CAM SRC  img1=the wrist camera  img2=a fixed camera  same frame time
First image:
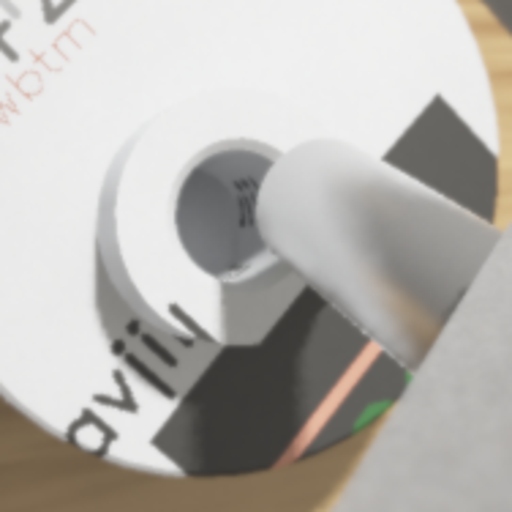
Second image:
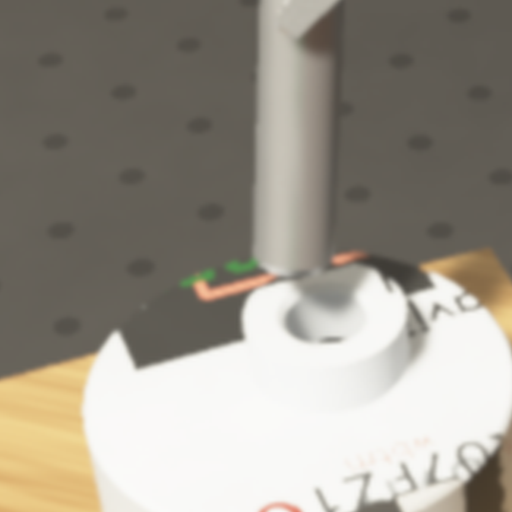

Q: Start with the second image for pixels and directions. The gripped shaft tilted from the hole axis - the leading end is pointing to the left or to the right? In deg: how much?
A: 8° left
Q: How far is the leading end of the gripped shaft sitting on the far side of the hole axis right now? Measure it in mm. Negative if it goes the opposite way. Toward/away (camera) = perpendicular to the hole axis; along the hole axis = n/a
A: +1.6
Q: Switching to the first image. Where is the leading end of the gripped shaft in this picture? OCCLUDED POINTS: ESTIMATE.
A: [312, 199]
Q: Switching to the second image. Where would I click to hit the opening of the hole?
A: [324, 313]
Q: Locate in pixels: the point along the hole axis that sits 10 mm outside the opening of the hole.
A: [320, 272]
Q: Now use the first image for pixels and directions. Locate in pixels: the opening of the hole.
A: [241, 215]
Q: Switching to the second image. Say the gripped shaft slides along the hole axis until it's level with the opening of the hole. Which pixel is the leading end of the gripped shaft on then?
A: [299, 310]
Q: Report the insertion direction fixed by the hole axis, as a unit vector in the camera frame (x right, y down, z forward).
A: [-0.02, 0.71, 0.70]
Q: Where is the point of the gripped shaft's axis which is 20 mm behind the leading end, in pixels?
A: [297, 164]
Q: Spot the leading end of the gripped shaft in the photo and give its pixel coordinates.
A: [293, 266]
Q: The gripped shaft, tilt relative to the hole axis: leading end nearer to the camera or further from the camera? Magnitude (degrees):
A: 18° nearer
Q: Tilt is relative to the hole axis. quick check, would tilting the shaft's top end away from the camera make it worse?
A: yes
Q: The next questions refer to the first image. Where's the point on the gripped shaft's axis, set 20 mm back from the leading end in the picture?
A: [392, 255]
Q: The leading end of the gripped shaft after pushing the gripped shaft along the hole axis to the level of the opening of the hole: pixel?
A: [280, 204]
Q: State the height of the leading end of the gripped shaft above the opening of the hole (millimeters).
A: 10.8
